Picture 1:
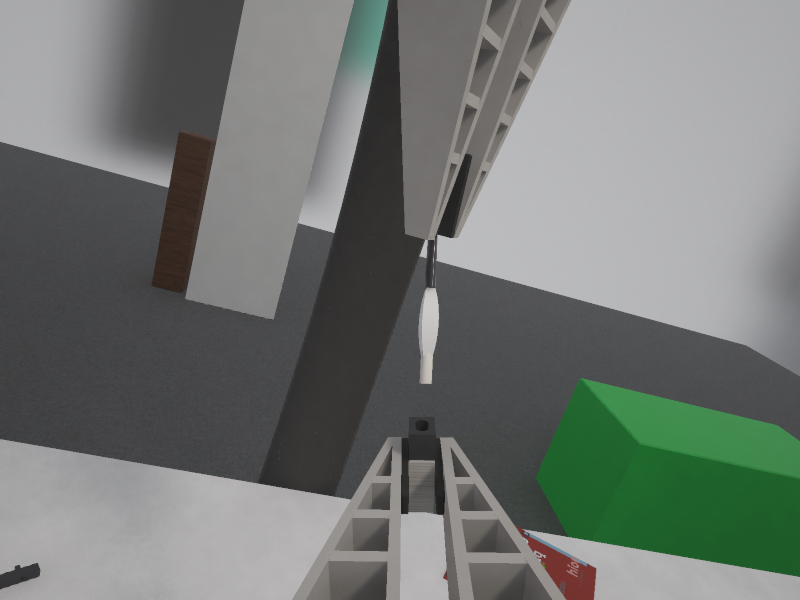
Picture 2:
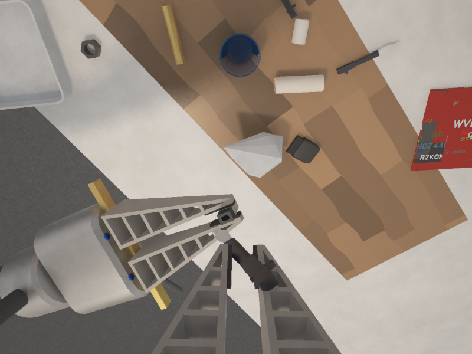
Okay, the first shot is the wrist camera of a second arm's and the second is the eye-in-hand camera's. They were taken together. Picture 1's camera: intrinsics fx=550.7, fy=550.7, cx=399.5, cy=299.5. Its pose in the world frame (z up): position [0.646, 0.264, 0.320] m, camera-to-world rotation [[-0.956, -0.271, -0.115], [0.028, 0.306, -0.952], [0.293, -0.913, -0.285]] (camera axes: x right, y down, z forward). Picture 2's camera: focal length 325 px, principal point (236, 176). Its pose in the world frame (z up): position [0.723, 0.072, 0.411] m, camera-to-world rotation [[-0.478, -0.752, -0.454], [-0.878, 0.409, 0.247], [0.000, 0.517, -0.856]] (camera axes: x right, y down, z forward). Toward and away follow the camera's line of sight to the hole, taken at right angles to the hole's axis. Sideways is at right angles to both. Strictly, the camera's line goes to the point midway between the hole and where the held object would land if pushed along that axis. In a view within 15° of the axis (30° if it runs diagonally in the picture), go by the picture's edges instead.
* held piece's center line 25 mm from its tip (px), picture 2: (229, 243)
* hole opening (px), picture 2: (225, 218)
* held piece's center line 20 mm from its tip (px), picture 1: (429, 303)
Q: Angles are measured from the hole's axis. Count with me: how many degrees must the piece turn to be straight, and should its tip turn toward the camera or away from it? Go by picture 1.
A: 28 degrees, away from the camera.
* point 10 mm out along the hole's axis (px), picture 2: (222, 224)
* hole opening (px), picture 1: (422, 425)
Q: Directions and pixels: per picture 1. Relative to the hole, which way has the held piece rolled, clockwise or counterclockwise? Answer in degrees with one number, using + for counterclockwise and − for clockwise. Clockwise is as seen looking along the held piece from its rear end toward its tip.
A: +4
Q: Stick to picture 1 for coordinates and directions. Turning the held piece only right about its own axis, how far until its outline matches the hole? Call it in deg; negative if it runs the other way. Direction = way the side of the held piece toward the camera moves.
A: -4
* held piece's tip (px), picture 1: (425, 383)
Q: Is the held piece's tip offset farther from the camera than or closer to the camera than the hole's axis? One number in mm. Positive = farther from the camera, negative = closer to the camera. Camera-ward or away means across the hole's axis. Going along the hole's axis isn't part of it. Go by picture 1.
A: -3.7
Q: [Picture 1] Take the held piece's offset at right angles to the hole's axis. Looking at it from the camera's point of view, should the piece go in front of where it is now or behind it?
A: behind
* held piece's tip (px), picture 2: (216, 230)
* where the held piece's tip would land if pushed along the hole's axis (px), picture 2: (220, 220)
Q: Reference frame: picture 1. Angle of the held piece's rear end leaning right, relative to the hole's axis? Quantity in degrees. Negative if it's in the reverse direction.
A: +1
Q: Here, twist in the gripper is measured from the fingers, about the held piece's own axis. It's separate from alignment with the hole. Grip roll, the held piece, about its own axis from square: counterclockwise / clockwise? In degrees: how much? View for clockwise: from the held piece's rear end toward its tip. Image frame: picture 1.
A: 32° counterclockwise
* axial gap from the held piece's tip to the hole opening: 13.8 mm
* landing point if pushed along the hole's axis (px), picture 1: (424, 433)
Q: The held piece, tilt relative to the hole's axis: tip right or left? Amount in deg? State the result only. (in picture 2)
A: 21° left
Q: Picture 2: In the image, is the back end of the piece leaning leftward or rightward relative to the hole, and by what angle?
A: Rightward, 21°
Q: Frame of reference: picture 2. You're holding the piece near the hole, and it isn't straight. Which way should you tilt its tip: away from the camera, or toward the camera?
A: toward
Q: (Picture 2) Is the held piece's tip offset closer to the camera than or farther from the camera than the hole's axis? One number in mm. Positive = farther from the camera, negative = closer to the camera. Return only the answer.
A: +3.0
